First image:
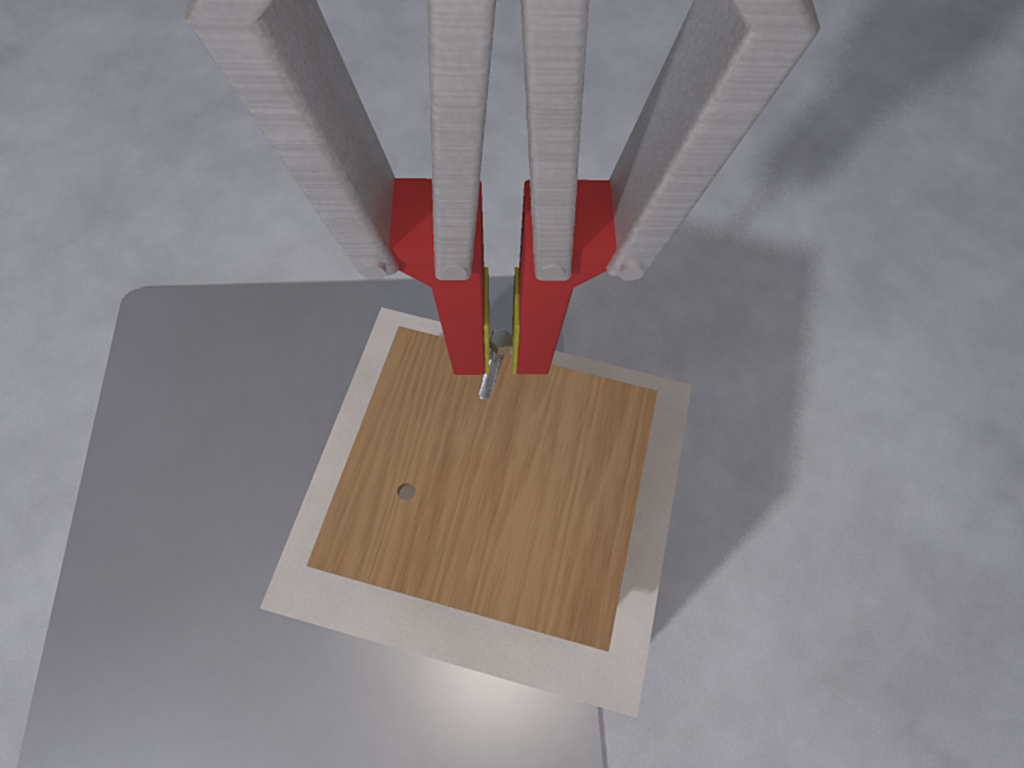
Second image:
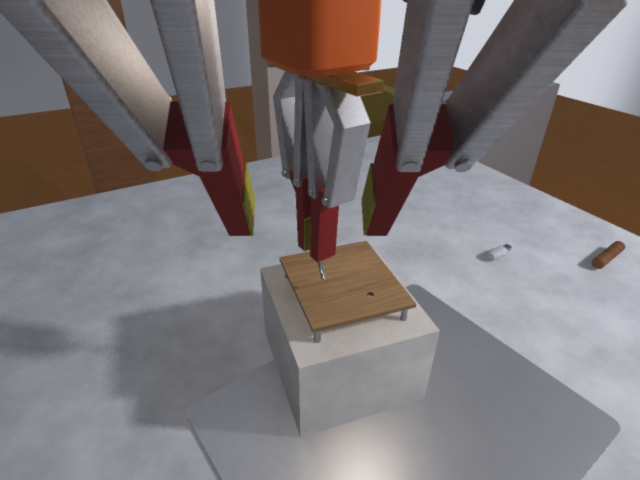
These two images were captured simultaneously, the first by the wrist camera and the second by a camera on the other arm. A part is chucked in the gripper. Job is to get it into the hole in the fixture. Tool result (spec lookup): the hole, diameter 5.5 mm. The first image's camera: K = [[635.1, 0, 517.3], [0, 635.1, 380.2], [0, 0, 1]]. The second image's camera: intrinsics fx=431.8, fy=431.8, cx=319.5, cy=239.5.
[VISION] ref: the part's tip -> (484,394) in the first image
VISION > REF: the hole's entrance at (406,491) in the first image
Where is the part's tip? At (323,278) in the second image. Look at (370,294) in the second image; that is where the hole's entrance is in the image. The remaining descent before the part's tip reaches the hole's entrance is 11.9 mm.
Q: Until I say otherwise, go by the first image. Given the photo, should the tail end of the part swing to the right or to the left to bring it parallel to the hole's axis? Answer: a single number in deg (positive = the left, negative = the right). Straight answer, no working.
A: 11.8

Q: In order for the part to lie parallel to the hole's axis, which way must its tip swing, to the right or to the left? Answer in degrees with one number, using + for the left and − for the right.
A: -11.8

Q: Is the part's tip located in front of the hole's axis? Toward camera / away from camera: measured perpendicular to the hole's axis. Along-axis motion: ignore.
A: no

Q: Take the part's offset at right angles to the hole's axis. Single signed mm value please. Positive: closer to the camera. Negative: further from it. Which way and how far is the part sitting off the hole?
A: -20.3

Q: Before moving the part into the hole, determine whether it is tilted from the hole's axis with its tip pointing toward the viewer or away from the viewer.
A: toward

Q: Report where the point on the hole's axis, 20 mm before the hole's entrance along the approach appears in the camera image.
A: (397,473)

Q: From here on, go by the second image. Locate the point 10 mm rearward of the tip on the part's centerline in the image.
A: (321,267)

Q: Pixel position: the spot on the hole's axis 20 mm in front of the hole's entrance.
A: (372,273)

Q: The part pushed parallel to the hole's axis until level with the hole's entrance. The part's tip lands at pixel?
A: (323,290)

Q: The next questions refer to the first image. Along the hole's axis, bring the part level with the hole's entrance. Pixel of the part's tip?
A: (485,408)

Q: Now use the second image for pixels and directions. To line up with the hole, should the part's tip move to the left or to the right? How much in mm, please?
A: right, 35.9 mm

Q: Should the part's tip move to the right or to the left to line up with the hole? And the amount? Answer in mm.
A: right, 35.9 mm

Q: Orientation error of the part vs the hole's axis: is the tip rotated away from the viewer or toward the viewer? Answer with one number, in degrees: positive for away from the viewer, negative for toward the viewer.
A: -2.4
